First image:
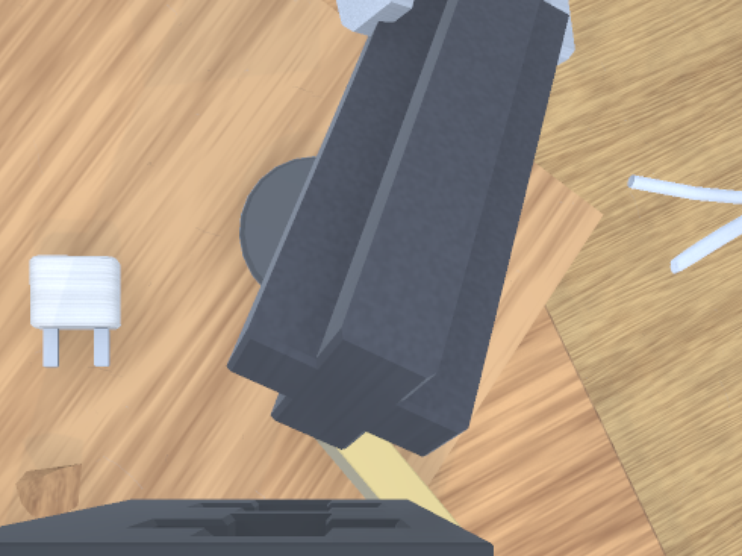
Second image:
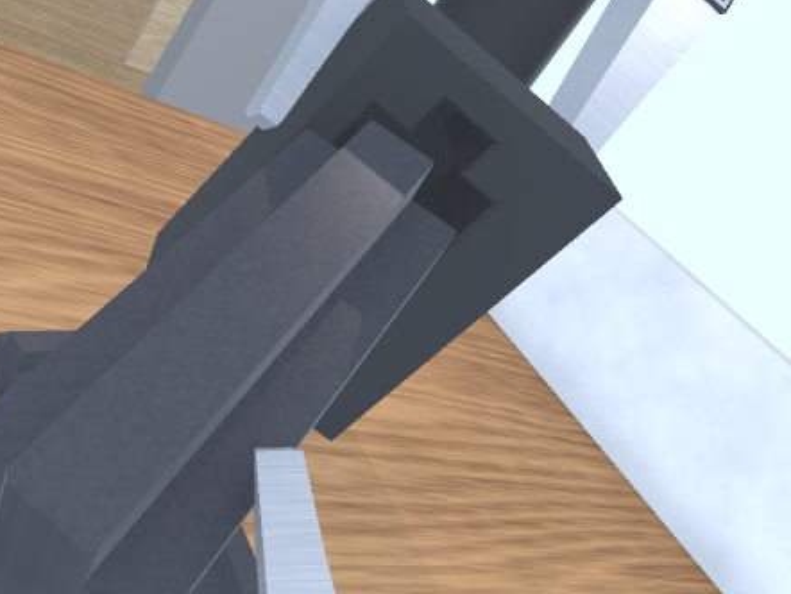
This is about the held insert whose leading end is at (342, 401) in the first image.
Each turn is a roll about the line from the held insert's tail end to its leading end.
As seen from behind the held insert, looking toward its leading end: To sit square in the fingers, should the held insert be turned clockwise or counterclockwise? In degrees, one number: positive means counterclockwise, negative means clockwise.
20

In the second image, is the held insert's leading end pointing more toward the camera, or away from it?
Away
